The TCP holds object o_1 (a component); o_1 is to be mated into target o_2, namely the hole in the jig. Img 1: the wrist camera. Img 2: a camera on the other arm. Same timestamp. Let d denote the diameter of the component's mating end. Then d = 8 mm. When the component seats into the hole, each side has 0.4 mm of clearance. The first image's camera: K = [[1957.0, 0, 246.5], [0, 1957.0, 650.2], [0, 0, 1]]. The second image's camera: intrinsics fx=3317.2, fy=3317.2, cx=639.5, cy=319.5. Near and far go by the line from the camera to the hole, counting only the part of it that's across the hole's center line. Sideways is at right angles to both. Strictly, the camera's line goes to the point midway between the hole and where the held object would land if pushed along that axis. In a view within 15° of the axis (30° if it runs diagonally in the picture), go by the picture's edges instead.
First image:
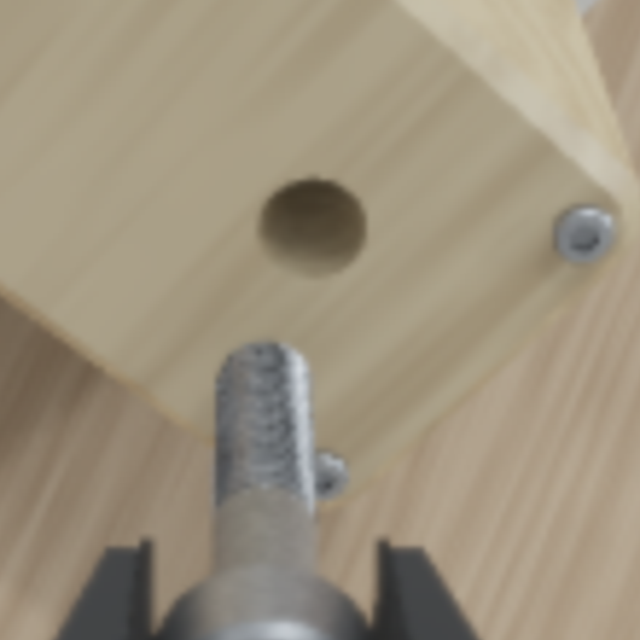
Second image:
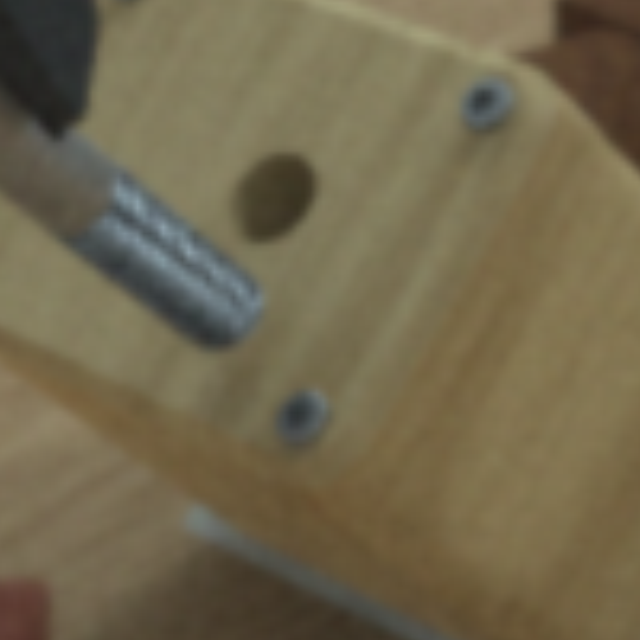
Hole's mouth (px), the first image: [312, 229]
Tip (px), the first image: [263, 380]
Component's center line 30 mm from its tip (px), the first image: [264, 594]
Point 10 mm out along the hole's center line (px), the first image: [315, 290]
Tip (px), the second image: [226, 314]
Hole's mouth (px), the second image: [273, 197]
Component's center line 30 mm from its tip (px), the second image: [17, 145]
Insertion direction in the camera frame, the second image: [0.44, 0.43, 0.79]
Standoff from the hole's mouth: 3.1 mm
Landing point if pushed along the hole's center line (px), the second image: [245, 329]
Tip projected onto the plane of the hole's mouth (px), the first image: [263, 361]
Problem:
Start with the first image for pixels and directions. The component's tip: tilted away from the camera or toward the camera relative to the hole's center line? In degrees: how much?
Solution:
Away, 1.0°
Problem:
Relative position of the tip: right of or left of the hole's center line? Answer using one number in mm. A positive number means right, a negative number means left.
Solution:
-4.3
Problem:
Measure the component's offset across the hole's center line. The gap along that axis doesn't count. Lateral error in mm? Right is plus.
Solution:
-4.3 mm
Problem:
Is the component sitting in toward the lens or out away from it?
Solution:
out
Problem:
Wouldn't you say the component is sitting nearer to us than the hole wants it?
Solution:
No
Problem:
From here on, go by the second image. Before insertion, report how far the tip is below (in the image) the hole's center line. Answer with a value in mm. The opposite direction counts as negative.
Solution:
+10.3
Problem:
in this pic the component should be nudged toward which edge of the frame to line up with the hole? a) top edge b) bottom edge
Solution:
a
